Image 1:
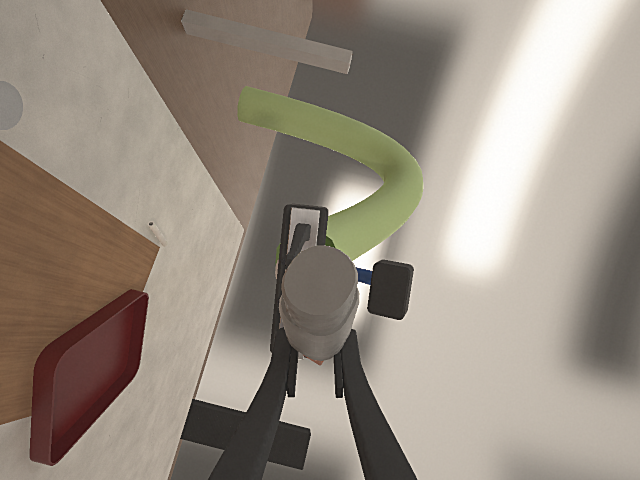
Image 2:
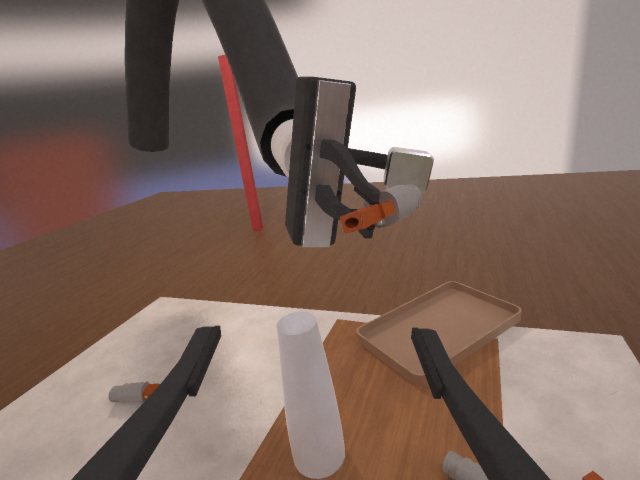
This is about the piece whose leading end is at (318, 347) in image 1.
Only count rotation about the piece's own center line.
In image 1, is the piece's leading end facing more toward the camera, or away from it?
Away

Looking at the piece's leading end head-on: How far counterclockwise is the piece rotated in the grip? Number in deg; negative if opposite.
30

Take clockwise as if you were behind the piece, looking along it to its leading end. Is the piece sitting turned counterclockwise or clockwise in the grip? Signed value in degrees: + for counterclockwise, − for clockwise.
-30

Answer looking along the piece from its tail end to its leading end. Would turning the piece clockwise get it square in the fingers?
No
